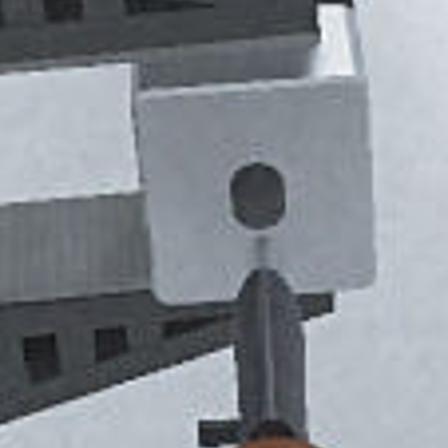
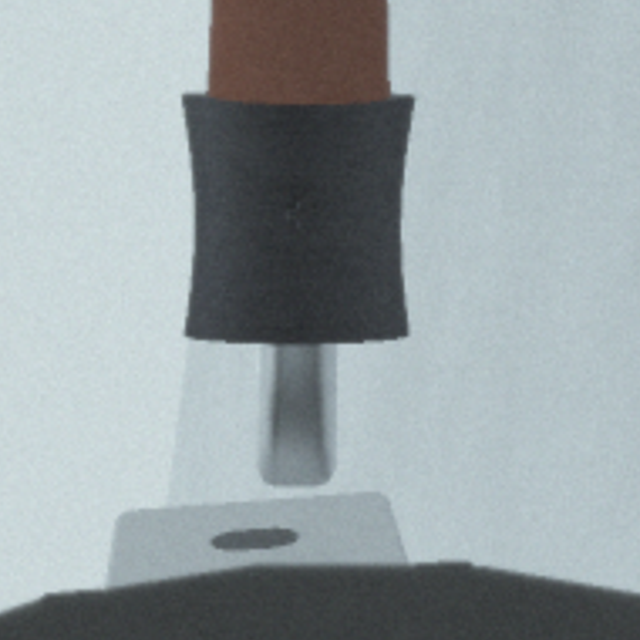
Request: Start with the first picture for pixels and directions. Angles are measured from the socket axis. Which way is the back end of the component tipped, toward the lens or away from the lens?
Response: Away from the lens
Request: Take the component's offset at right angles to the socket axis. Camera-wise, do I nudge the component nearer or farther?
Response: nearer
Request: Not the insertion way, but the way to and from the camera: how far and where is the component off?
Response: 3.1 mm too far from the camera
